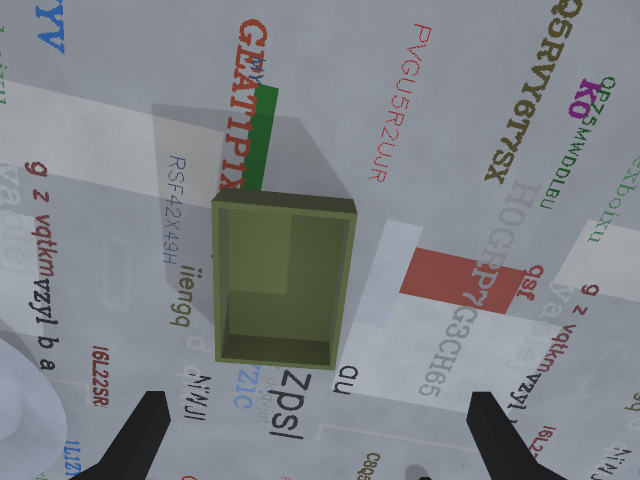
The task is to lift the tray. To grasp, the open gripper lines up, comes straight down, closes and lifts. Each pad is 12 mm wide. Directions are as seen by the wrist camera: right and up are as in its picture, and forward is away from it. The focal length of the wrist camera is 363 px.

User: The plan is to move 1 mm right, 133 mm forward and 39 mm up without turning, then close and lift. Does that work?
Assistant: Yes.
